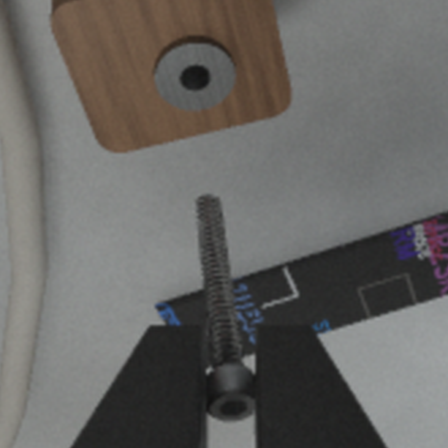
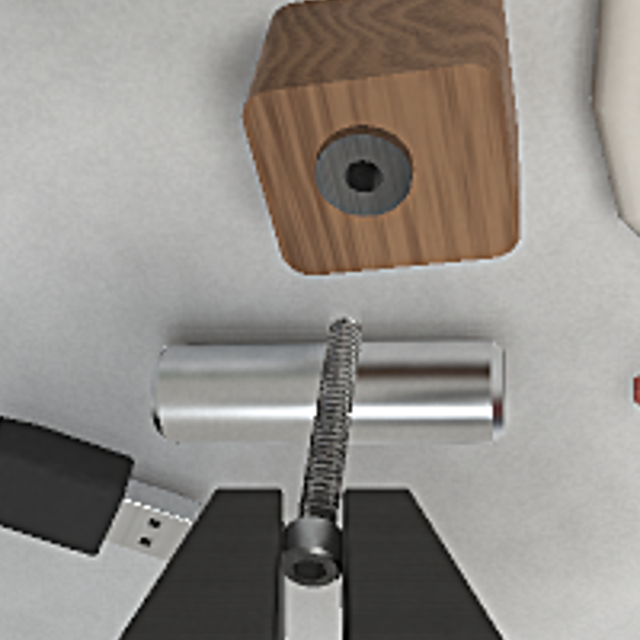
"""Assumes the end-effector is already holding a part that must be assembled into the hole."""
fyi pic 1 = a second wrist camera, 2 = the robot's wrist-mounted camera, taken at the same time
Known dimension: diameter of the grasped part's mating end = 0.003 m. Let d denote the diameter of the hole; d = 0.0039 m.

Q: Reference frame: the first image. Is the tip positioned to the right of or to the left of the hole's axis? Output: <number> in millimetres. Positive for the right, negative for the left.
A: -0.5
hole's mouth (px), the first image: [195, 77]
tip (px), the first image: [207, 203]
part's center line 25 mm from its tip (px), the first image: [231, 397]
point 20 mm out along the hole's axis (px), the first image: [209, 186]
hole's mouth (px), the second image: [363, 176]
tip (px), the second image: [345, 329]
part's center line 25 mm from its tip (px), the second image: [311, 557]
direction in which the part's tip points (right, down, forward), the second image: [0.11, -0.69, 0.72]
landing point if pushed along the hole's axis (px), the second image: [368, 179]
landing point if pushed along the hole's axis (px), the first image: [191, 76]
